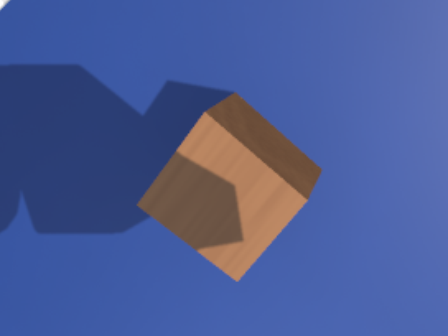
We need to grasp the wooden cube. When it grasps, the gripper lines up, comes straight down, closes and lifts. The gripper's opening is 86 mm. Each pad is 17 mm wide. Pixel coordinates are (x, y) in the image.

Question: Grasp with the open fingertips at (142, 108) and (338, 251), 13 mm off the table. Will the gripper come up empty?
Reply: No.
